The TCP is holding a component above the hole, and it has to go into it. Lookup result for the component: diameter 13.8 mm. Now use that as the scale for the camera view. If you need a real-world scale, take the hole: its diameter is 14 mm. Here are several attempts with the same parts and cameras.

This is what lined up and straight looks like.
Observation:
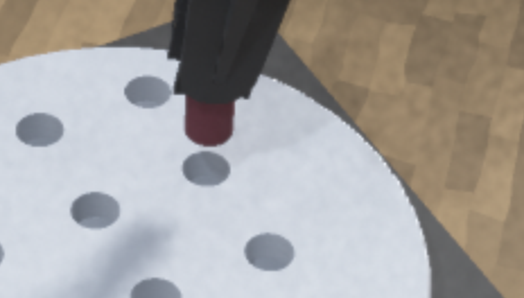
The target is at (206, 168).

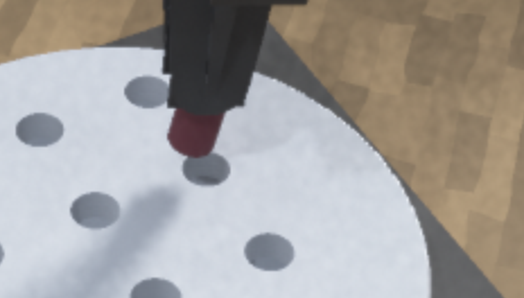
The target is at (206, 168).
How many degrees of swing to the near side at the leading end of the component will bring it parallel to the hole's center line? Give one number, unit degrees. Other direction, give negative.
-1
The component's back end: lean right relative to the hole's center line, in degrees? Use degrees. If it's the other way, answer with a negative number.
11
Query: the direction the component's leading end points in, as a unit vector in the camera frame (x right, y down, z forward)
[-0.25, 0.64, 0.73]

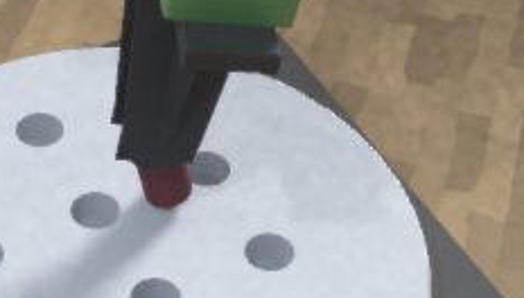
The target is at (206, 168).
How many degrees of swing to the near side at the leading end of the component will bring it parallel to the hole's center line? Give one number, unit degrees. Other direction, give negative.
1
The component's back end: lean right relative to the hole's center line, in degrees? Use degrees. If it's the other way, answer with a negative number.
-12
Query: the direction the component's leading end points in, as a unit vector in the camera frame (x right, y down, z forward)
[0.14, 0.62, 0.78]

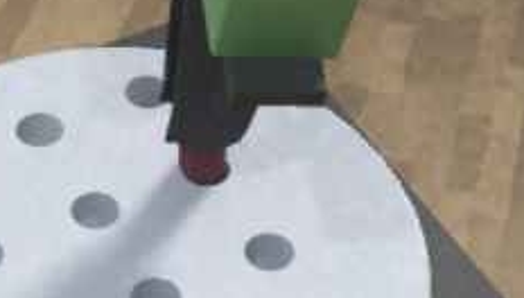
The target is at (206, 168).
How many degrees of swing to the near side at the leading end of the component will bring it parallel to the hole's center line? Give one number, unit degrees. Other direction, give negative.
9
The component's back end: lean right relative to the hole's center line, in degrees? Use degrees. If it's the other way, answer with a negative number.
-1
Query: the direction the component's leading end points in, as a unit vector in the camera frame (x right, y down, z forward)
[-0.05, 0.51, 0.86]

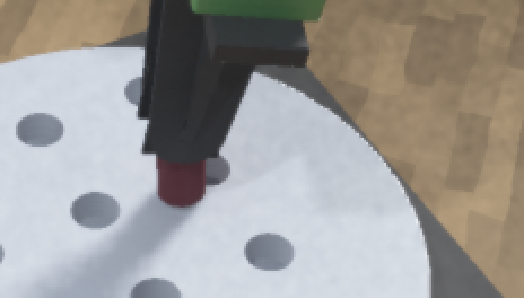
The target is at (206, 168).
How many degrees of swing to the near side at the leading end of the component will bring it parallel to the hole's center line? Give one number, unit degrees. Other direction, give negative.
-3
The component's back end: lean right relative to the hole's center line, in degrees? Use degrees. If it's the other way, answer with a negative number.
-2
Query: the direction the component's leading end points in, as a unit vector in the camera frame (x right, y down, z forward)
[-0.04, 0.69, 0.73]

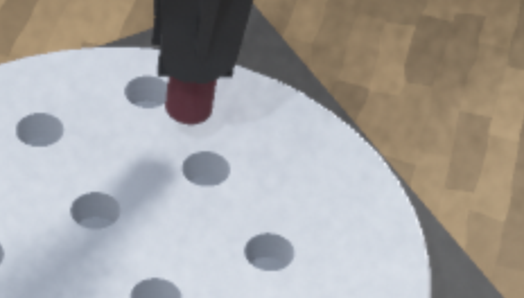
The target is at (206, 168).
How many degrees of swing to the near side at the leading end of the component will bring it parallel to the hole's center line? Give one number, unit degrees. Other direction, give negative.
1
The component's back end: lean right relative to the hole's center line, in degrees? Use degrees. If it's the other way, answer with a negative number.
3
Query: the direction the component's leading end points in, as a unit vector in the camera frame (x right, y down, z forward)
[-0.13, 0.62, 0.77]
